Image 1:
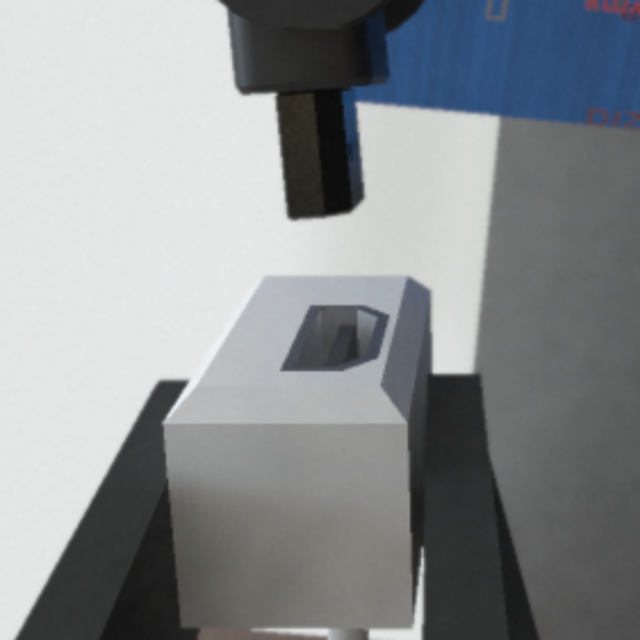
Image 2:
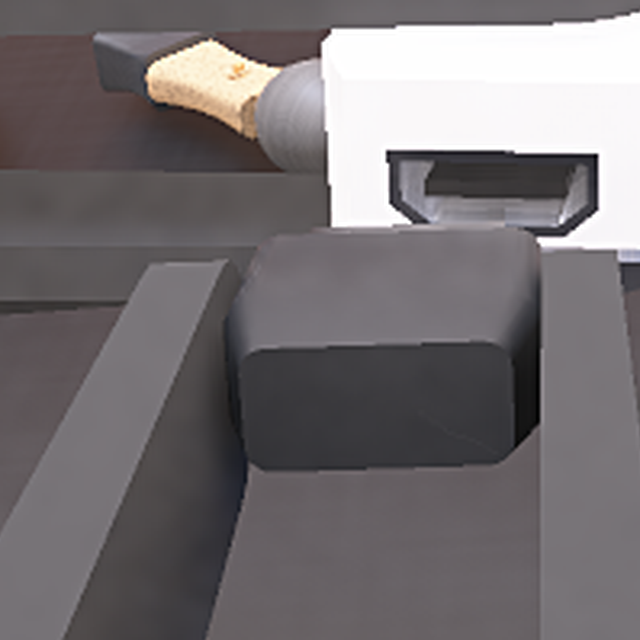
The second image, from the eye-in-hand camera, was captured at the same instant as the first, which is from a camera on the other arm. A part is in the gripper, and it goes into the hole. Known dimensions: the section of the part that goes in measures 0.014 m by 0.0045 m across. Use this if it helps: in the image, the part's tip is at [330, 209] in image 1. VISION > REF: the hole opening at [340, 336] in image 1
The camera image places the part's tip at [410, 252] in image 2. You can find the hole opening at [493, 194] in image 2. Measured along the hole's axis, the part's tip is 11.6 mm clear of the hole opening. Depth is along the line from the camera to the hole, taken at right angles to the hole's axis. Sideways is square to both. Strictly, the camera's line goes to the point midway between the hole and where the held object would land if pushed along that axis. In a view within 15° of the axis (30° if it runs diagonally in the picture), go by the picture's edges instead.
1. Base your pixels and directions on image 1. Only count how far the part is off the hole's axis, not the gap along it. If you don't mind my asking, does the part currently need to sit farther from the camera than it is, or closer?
farther
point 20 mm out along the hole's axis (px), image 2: [447, 299]
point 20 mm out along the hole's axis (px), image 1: [329, 89]
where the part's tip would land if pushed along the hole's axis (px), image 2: [439, 195]

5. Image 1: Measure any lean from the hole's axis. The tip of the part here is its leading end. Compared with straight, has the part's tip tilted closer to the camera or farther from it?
Closer to the camera.

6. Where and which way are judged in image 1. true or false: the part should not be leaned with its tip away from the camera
false

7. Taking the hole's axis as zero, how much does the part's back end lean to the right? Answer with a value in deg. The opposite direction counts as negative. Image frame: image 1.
-3
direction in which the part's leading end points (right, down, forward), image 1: [0.08, 0.98, 0.16]
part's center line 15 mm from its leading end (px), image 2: [394, 327]
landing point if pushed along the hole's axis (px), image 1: [336, 353]
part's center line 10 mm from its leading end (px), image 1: [317, 76]

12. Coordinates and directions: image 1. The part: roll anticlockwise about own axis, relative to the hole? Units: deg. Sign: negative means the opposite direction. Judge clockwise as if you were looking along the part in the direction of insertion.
+1

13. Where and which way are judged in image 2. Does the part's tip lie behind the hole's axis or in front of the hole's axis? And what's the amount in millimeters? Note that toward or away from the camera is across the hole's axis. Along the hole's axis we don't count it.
2.0 mm behind

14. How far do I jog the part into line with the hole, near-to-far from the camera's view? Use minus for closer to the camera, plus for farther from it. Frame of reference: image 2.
-2.0 mm
